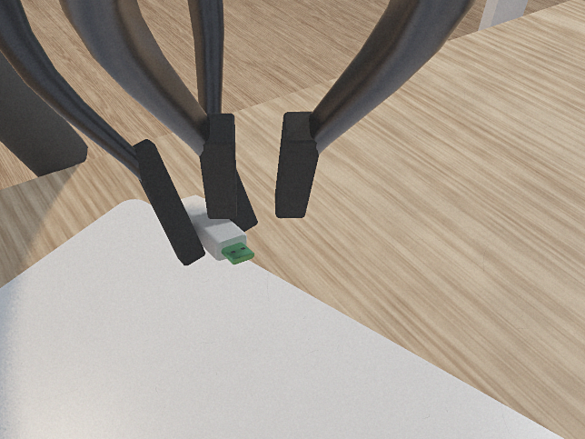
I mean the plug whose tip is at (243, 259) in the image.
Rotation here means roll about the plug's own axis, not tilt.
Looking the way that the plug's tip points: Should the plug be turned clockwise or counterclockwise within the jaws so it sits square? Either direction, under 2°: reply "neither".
clockwise
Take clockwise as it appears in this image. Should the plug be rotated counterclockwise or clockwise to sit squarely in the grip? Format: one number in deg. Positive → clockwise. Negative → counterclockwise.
-18
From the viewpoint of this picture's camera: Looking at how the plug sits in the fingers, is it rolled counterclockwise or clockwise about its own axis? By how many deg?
clockwise, 18°
